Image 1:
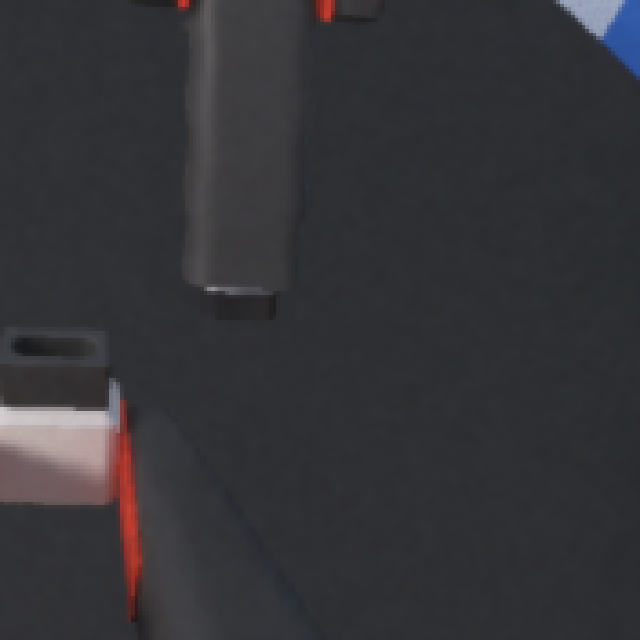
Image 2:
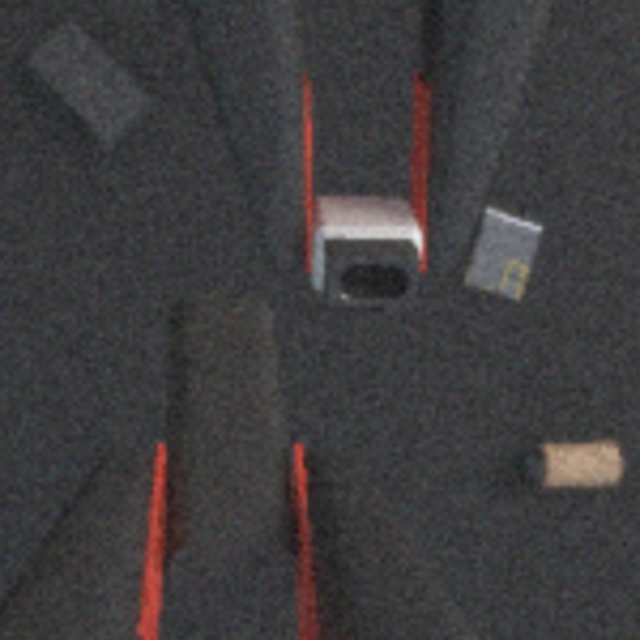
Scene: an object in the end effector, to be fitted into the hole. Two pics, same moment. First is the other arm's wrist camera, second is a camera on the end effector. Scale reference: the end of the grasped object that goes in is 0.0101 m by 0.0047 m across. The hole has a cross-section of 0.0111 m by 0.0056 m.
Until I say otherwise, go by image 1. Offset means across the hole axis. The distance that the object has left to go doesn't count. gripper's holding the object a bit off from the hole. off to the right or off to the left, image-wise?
to the right
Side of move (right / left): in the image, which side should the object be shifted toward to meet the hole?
Left
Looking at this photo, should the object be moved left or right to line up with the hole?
It should be moved left.
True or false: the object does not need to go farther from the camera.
True
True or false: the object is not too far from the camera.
False
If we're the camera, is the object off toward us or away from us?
away from us
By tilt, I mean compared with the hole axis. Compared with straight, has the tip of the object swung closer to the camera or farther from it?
closer
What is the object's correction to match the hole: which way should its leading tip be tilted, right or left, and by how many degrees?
Left, 3 degrees
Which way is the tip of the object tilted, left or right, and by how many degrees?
Right, 3 degrees
